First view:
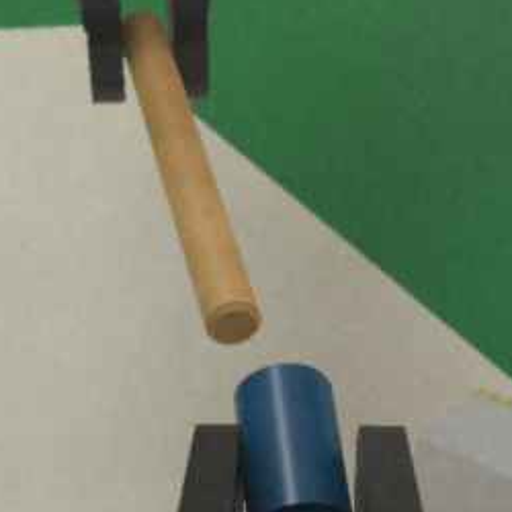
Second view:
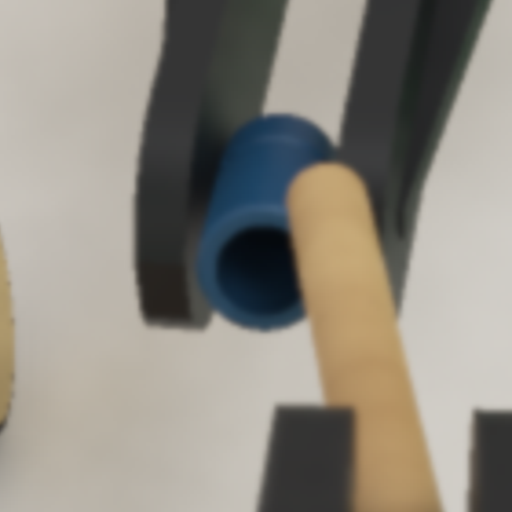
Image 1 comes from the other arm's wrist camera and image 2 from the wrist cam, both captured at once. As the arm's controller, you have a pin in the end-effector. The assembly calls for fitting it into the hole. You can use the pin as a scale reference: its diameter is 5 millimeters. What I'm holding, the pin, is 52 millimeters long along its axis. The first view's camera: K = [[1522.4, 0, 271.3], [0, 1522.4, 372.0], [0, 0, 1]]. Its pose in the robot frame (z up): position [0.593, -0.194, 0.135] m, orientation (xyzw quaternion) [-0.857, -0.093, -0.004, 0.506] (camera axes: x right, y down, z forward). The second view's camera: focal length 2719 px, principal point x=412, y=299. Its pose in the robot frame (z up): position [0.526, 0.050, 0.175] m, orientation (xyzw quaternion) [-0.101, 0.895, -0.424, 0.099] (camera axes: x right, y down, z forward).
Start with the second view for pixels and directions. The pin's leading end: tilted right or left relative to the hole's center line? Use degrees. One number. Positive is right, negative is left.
-8
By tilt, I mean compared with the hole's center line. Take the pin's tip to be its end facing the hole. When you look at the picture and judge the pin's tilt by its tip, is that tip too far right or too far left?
The tip is too far left.
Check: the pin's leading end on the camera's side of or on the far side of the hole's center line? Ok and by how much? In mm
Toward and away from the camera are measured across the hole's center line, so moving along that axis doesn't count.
6.4 mm to the camera's side
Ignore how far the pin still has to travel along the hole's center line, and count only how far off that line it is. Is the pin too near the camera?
Yes
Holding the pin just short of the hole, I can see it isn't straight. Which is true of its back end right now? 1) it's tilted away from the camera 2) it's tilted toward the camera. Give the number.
1
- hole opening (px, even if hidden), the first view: x=282, y=392
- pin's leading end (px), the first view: x=234, y=327
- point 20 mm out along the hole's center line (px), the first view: x=261, y=234
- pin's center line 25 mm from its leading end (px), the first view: x=183, y=163
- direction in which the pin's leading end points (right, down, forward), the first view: [0.22, 0.66, -0.71]
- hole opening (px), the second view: x=263, y=270
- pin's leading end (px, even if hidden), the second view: x=325, y=196
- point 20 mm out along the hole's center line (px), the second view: x=244, y=381
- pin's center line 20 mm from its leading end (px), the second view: x=356, y=338
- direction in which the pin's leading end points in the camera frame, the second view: [-0.12, -0.44, 0.89]
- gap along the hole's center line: 2.7 mm
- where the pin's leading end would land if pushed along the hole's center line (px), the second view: x=327, y=184
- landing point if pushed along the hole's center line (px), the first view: x=237, y=350
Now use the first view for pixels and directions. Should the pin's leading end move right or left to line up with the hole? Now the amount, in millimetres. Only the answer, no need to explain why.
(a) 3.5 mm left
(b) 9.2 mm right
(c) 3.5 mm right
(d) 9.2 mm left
c
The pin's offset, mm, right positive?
-3.5 mm
